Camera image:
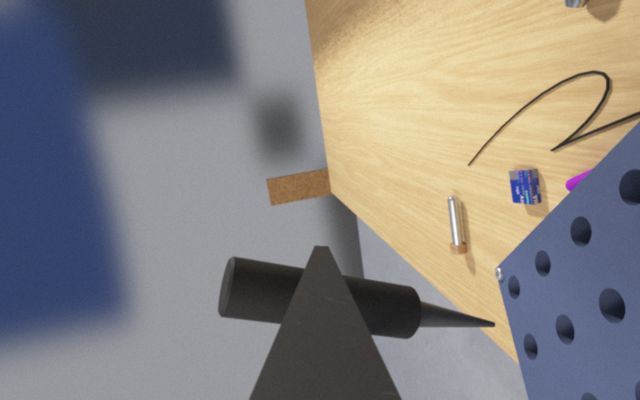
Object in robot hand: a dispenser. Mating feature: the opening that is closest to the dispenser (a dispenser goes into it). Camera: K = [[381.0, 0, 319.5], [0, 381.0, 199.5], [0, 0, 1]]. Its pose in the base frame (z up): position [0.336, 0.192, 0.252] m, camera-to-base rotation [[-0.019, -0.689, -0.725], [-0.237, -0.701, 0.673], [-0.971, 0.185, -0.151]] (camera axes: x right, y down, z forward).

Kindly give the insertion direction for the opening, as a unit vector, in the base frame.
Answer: [-0.04, -0.25, -0.97]

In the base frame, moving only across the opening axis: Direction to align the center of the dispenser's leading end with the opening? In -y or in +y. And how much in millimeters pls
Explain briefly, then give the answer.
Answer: Move down in the image ≈ 1.2 mm, along [-0.43, -0.87, 0.24]
Move away from the camera ≈ -2.0 mm, along [-0.90, 0.43, -0.07]
y: 1.2 × -0.87 + -2.0 × 0.43 = -1.9 mm
Answer: 1.9 mm -y

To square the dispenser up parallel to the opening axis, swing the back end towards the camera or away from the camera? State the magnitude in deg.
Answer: 20° away

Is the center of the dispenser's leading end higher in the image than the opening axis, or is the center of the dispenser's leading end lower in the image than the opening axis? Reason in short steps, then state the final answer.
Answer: Tip at [493, 324], opening at [564, 329]
Gap along the axis ≈ 29.4 mm
Pushed straight in, it lands at [561, 326]
Its miss has a component of 3.0 px up in the image
Scale that way ≈ 2.5 px/mm
Offset = 3.0 / 2.5 = 1.2 mm
Answer: higher

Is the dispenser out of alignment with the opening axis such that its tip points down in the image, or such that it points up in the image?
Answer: down

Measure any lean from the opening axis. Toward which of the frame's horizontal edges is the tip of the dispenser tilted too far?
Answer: Toward the bottom edge

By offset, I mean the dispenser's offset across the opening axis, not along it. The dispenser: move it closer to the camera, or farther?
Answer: Closer

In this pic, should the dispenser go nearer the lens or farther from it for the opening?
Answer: Nearer

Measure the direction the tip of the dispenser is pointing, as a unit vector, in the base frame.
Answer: [-0.39, -0.16, -0.91]
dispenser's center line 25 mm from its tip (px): [445, 317]
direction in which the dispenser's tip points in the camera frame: [0.93, 0.21, 0.31]
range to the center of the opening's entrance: 20.0 cm
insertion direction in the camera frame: [1.00, 0.03, 0.01]
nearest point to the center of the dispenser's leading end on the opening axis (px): [495, 327]
